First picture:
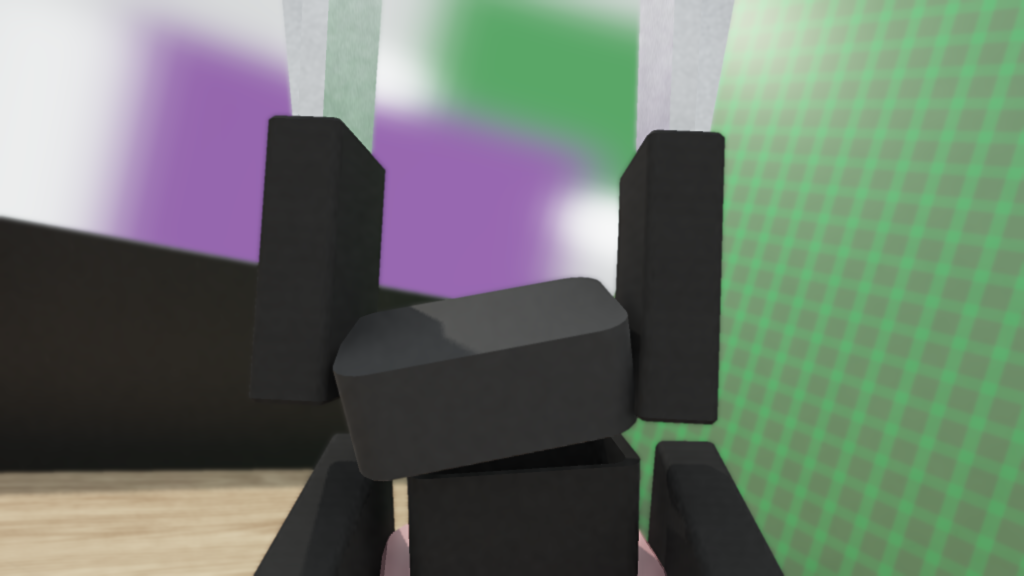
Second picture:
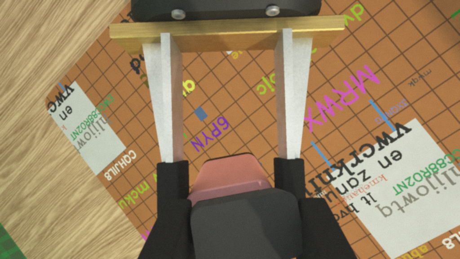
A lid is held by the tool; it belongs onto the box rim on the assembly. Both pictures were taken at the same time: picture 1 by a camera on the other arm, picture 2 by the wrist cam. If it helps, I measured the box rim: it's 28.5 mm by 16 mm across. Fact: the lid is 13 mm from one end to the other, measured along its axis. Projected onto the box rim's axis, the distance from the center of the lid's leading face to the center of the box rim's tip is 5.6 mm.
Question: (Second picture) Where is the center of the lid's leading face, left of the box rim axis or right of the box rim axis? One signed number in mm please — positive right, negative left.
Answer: 2.9

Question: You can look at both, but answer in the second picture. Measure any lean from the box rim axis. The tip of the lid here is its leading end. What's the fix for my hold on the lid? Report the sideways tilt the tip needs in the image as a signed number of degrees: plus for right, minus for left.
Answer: 8°

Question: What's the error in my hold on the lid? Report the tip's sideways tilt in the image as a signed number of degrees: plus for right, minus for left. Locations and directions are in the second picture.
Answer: -8°

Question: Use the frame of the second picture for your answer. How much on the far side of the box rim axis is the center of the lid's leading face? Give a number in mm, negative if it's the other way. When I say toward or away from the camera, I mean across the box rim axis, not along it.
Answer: -4.4

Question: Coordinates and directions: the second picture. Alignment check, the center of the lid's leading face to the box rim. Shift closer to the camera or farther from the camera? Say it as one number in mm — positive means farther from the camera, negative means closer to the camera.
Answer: 4.4

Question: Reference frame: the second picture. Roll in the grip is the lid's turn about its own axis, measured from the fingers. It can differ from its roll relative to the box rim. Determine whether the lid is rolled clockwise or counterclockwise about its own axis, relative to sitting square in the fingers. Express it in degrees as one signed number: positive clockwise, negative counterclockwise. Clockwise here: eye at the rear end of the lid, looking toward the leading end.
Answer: -9

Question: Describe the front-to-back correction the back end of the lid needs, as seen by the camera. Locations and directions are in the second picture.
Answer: Leaning away from the camera

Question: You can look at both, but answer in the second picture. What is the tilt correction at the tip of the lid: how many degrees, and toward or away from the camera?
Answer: 9° toward the camera

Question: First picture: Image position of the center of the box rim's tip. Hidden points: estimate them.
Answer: (519, 445)

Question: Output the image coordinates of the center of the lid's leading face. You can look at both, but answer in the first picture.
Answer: (495, 416)

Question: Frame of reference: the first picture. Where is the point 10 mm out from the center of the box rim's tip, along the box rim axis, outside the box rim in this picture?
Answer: (518, 370)

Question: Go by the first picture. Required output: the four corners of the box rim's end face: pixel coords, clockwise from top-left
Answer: (408, 429), (609, 418), (646, 464), (405, 480)

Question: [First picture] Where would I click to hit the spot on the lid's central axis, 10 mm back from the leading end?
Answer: (482, 340)

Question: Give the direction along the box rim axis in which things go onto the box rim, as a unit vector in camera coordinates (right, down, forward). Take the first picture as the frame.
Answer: [0.01, 0.99, 0.15]

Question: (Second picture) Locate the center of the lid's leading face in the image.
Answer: (241, 223)

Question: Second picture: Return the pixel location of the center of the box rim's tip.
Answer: (233, 230)

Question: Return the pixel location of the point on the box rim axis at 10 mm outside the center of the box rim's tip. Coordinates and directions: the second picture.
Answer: (233, 243)

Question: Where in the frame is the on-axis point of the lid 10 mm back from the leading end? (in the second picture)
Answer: (247, 230)

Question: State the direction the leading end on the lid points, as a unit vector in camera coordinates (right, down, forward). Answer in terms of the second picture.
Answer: [-0.14, 0.11, 0.98]

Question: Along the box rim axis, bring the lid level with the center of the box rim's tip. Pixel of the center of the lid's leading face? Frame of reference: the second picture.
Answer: (240, 217)

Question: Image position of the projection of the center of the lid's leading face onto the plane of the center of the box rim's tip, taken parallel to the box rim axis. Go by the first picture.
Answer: (496, 460)

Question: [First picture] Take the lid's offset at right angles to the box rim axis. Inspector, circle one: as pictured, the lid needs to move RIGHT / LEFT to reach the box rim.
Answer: Right
